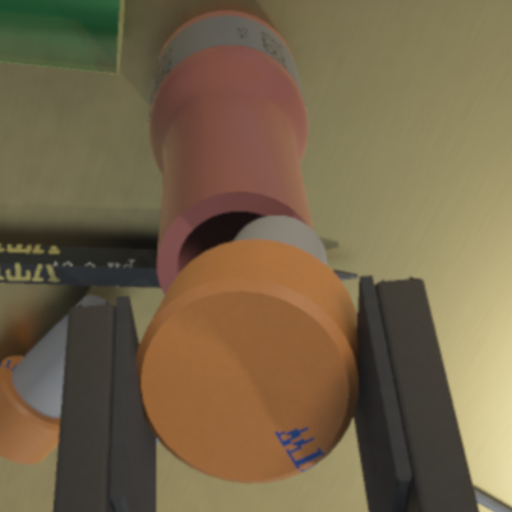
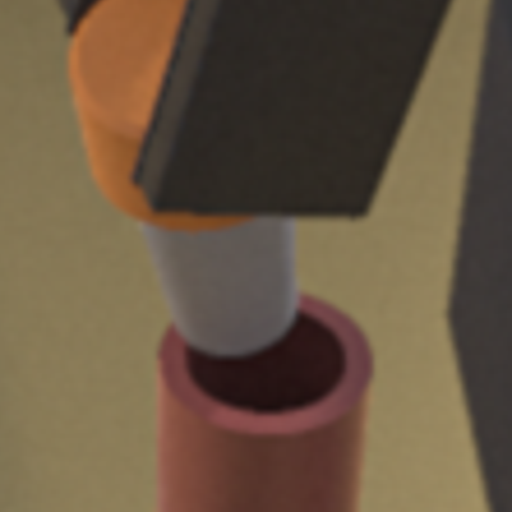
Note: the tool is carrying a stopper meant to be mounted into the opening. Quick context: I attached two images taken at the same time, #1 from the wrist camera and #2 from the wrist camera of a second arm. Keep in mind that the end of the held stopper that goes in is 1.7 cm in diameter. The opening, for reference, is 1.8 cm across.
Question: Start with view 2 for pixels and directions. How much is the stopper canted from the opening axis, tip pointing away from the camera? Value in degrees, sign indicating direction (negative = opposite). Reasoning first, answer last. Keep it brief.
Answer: Tip at [233, 304]
10 mm back along its center line: [223, 249]
If it were straight, that would be at [236, 236]
The difference has a component of 11.6 px nearer to the camera
At about 6.0 px/mm, that's 11.6 / 6.0 = 1.9 mm
Its back end leans asin(1.9 / 10) = 11° that way, so its tip points further from the camera
Answer: +11

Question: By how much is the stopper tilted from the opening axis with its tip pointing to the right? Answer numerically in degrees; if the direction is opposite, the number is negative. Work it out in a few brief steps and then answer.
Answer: Tip at [233, 304]
10 mm back along its center line: [223, 249]
If it were straight, that would be at [236, 236]
The difference has a component of 12.0 px to the left
At about 9.28 px/mm, that's 12.0 / 9.28 = 1.3 mm
Its back end leans asin(1.3 / 10) = 7° that way, so its tip points to the right
Answer: +7

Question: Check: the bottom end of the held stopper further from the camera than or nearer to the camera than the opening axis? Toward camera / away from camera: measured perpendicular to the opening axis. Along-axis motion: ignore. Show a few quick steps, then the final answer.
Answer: View 2: tip at [233, 304], opening at [265, 358]
View 1: tip at [277, 263], opening at [237, 267]
Let g be the gap along the axis, d the offset away from view 2's camera, and s the offset to the right in view 2
s ≈ -3.7 mm
In view 2 it looks 5.8 mm out along the axis: 0.73 g + 0.69 d + 0.01 s = 5.8
In view 1 it looks 5.7 mm across the axis (right is positive): 0.95 d - 0.32 s = 5.7
Solving: g = 3.5 mm, d = 4.8 mm
Answer: Further
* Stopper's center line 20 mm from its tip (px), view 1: [264, 313]
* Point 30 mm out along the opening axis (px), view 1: [246, 384]
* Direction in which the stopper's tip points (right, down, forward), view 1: [0.16, -0.45, 0.88]
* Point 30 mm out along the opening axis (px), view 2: [276, 146]
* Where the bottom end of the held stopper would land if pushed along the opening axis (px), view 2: [232, 327]
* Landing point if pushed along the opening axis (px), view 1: [275, 251]

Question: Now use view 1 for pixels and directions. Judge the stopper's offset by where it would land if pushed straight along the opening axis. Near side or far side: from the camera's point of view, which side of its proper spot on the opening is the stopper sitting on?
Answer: Near side

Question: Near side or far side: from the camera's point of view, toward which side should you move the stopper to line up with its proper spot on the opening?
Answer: Far side
